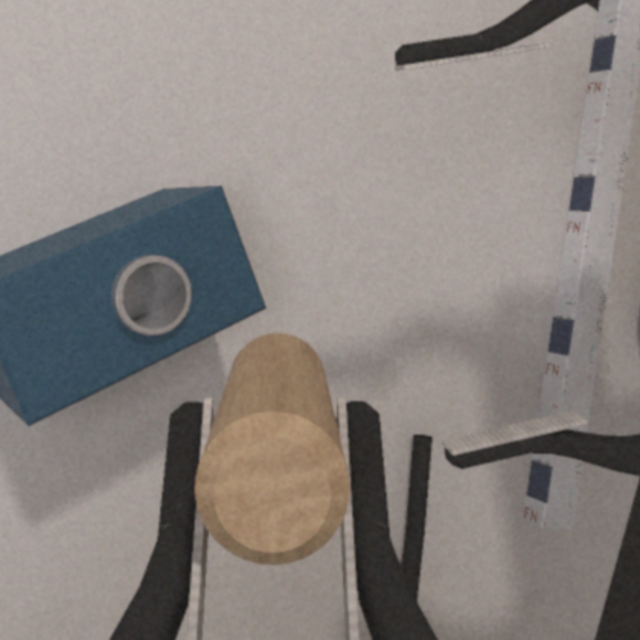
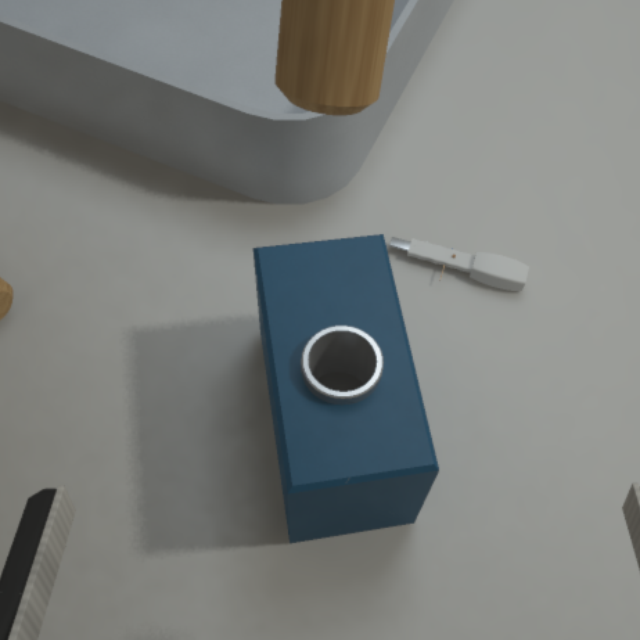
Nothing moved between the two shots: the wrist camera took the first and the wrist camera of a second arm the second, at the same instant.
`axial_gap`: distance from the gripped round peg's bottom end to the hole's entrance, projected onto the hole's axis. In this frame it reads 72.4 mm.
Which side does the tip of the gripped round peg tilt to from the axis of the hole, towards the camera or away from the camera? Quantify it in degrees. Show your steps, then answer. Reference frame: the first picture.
Tip at (277, 378)
50 mm back along its center line: (273, 463)
If it were straight, that would be at (472, 448)
The difference has a component of 158.6 px towards the camera
At about 7.38 px/mm, that's 158.6 / 7.38 = 21.5 mm
Its tail end leans asin(21.5 / 50) = 25° that way, so its tip points away from the camera
Final answer: Away, 25°
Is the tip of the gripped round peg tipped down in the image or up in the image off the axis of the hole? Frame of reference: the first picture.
Up
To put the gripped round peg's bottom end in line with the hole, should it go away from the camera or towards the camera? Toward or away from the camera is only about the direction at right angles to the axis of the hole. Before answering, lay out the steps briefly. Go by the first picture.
The first picture: tip at (277, 378), hole at (155, 295)
The second picture: tip at (325, 101), hole at (342, 360)
Let g be the gap along the axis, d the offset away from the first picture's camera, and s the offset downward in the first picture
s ≈ 8.2 mm
In the first picture it looks 22.5 mm out along the axis: 0.34 g + 0.94 d - 0.05 s = 22.5
In the second picture it looks 37.7 mm out along the axis: 0.46 g - 0.8 d + 0.38 s = 37.7
Solving: g = 72.2 mm, d = -1.7 mm
Final answer: Away
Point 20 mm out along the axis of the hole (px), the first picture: (186, 303)
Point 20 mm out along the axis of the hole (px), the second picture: (347, 315)
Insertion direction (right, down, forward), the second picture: [-0.08, 0.47, 0.88]
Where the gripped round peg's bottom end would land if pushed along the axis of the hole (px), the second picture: (316, 337)
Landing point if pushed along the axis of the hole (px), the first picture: (137, 327)
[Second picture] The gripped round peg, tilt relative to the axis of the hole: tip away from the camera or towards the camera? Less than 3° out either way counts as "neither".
Towards
